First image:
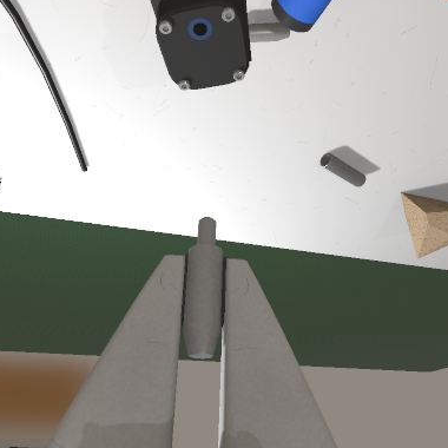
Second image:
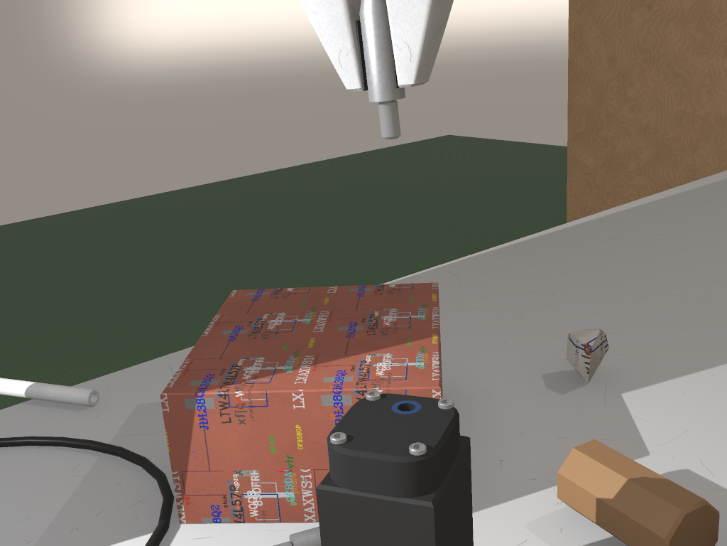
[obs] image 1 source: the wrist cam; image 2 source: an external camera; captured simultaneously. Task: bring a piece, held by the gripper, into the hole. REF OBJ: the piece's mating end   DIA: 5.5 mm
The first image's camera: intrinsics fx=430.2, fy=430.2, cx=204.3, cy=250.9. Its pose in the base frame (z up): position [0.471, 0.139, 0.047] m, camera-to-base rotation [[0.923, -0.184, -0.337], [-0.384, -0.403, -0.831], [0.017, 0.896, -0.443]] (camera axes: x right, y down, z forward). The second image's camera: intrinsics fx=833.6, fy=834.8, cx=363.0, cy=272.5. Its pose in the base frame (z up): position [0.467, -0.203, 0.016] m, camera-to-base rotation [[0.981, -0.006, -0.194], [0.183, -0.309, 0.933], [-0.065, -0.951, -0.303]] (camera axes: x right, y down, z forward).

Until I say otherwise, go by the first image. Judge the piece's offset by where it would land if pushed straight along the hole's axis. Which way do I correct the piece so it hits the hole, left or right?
left
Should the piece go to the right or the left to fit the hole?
It should go to the left.
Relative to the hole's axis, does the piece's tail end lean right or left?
Left
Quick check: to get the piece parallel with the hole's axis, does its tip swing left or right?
Left
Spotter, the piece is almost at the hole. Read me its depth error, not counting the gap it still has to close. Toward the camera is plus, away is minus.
-2 mm
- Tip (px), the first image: [207, 220]
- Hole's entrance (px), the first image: [200, 29]
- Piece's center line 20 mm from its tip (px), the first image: [204, 279]
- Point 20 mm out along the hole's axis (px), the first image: [200, 65]
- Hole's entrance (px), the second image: [406, 407]
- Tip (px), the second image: [391, 138]
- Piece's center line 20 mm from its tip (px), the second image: [384, 66]
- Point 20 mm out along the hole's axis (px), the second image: [403, 349]
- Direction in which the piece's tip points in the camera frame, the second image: [0.12, 0.96, 0.26]
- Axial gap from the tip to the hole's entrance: 86 mm
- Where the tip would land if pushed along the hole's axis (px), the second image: [406, 410]
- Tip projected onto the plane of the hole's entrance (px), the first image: [203, 33]
